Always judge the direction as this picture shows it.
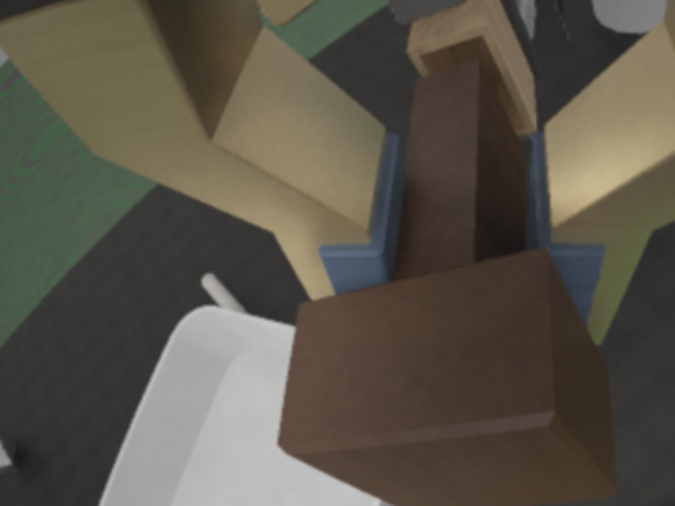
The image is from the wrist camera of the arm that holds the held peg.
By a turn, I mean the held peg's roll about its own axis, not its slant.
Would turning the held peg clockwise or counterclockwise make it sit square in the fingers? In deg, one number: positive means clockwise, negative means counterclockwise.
21
